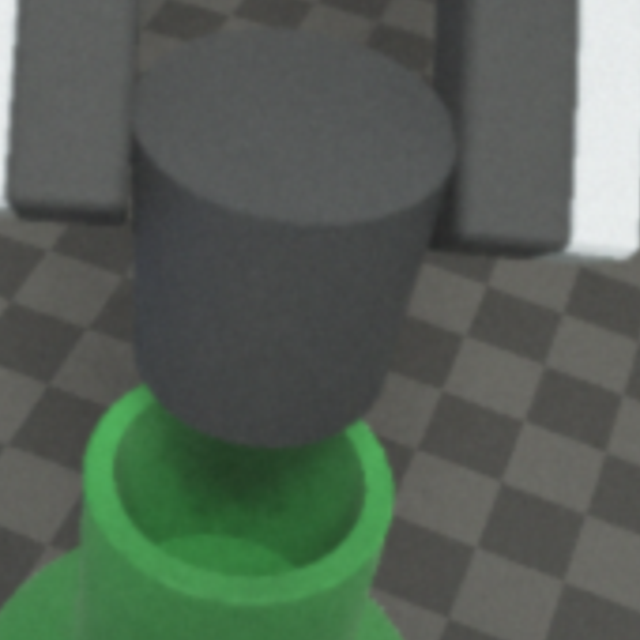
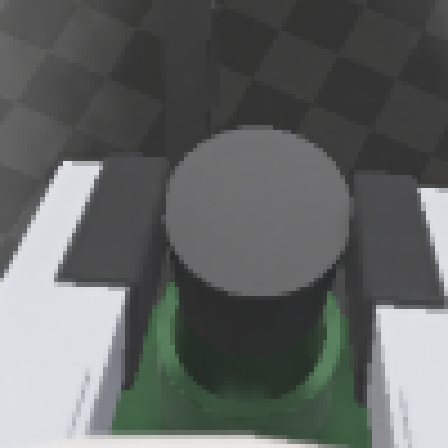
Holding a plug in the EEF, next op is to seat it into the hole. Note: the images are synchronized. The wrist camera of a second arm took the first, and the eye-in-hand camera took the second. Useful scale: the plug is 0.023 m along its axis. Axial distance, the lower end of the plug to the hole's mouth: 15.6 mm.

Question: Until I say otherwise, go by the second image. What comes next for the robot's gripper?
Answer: It's lined up and straight, so slide it straight in.

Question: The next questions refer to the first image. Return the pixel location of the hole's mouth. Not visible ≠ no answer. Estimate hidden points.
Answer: [240, 473]

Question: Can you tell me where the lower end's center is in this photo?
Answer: [260, 350]

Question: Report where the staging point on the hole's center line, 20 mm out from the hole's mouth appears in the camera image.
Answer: [266, 308]

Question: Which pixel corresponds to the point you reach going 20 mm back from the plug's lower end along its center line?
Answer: [289, 153]

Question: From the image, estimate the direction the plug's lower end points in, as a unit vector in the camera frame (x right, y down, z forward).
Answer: [0.00, 0.63, 0.78]

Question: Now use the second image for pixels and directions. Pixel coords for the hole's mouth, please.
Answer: [249, 329]

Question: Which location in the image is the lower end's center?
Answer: [252, 285]

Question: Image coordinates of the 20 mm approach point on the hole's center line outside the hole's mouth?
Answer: [253, 273]

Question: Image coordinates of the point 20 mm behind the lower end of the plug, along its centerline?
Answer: [257, 221]

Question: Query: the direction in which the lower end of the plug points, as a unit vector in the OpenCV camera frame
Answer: [-0.07, 0.44, 0.90]

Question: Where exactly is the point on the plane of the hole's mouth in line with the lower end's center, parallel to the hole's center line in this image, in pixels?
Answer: [249, 328]

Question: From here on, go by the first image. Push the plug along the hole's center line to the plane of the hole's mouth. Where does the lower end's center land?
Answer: [240, 475]

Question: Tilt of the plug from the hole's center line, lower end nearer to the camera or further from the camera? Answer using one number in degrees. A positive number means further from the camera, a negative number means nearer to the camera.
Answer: 0.0
